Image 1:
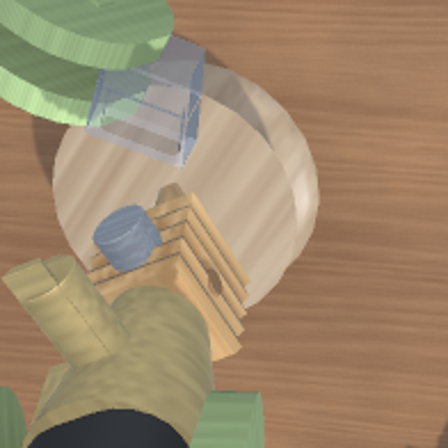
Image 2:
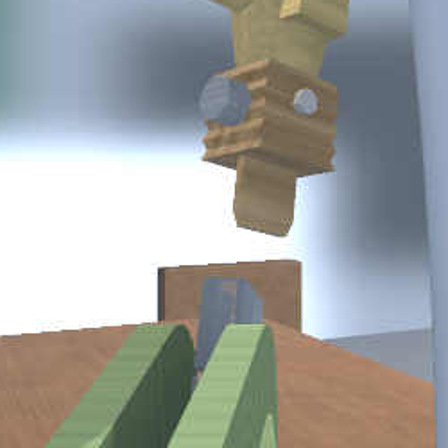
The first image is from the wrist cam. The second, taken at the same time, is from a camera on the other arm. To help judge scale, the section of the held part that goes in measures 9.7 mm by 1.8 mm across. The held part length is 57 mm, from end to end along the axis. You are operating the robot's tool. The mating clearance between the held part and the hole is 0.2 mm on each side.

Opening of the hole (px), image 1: (141, 136)
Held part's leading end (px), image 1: (187, 208)
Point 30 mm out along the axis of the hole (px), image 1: (114, 300)
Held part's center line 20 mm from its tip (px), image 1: (160, 322)
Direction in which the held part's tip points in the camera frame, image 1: [0.00, -0.52, 0.85]
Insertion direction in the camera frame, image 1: [-0.08, -0.54, 0.84]
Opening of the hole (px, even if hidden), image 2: (235, 290)
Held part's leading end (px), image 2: (262, 231)
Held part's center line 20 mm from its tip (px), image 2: (275, 87)
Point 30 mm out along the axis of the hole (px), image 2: (257, 63)
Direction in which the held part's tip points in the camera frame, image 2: [-0.04, 0.94, -0.34]
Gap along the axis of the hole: 9.2 mm
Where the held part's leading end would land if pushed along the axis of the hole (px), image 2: (255, 302)
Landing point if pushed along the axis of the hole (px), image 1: (191, 163)
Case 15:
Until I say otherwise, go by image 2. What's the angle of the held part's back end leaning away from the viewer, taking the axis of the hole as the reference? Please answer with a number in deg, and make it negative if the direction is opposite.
-4
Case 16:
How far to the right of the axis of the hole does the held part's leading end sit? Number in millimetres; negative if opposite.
2.6
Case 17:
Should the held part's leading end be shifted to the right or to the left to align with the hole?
Left
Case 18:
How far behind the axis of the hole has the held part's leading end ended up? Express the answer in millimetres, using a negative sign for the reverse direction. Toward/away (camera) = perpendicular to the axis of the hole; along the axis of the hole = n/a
6.7
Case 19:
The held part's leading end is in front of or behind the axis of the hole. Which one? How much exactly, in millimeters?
Behind, 6.7 mm
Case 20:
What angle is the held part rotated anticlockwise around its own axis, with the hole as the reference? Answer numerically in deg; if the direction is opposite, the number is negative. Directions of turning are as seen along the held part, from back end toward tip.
-38
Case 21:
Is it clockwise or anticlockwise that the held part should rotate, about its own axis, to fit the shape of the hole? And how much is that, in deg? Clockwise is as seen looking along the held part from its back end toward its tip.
Anticlockwise, 38 degrees
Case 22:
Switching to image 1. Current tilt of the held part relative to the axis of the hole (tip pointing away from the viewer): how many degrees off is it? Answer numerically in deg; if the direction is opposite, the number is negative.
0
